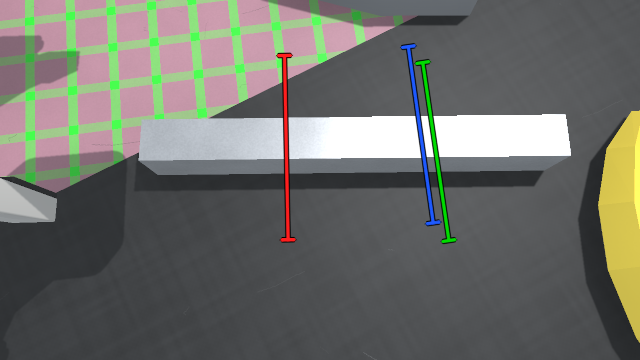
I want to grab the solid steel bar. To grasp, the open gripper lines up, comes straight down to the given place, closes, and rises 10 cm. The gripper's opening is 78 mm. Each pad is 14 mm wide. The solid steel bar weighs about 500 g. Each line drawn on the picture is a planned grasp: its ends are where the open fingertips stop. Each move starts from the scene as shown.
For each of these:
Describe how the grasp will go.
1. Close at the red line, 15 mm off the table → It's held firmly, and lifts cleanly.
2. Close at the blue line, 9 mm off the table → It's held firmly, and lifts cleanly.
